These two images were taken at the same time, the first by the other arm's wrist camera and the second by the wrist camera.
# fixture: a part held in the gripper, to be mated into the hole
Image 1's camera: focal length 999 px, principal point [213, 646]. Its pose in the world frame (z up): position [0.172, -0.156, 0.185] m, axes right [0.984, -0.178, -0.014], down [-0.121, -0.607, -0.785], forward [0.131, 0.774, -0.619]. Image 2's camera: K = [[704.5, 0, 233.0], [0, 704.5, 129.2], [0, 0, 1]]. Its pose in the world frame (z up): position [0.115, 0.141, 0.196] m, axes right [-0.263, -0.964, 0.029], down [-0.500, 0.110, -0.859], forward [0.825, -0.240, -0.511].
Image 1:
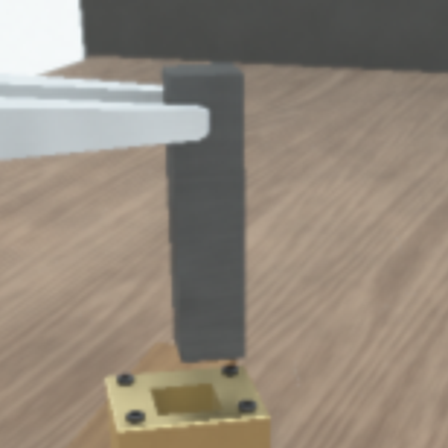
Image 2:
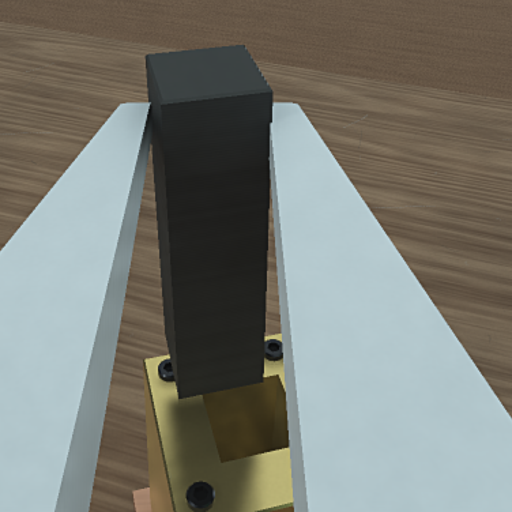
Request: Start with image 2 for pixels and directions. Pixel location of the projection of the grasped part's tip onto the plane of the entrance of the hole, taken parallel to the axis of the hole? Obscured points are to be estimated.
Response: [211, 391]
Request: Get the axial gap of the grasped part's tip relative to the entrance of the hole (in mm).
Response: 11 mm
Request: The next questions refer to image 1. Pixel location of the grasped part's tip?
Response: [208, 350]
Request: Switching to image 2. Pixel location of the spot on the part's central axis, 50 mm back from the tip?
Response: [208, 167]
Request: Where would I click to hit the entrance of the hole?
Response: [251, 415]
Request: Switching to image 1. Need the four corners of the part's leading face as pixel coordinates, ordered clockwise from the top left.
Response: [175, 342], [233, 337], [243, 358], [183, 363]
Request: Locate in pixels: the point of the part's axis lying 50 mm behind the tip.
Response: [204, 156]
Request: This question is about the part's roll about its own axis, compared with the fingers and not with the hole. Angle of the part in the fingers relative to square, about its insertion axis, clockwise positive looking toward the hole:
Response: -13.7°
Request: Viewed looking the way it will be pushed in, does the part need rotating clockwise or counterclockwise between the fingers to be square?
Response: clockwise
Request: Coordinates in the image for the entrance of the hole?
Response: [185, 399]
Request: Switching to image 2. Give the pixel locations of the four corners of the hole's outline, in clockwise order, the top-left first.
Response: [200, 390], [278, 374], [306, 443], [221, 463]
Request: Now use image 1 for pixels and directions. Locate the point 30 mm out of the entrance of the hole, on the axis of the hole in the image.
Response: [182, 292]
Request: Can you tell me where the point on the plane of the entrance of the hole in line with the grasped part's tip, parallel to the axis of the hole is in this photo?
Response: [209, 386]
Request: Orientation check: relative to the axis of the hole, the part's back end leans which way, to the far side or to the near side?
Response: Far side
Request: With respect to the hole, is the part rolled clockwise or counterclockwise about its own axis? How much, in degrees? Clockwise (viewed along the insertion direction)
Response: Clockwise, 1.5 deg
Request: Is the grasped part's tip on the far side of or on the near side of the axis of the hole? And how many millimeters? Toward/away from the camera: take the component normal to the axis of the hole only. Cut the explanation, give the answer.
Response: Far side, 8 mm
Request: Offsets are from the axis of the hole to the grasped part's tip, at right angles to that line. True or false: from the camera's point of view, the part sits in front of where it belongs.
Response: False
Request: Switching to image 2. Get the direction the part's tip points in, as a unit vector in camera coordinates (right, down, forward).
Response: [0.00, 0.85, 0.52]
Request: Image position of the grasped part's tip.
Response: [212, 358]
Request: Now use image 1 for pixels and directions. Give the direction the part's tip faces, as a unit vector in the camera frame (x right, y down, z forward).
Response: [0.02, 0.80, 0.60]
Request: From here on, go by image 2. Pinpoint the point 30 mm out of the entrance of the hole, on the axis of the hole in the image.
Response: [258, 315]
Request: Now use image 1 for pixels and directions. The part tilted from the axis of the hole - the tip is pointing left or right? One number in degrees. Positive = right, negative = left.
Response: +0.3
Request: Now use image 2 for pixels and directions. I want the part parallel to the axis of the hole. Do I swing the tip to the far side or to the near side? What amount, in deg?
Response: Near side, 0.6 deg
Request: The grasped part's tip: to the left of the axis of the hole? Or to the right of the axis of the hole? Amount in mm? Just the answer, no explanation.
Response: Left, 9 mm
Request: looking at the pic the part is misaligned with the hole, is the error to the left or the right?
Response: to the left
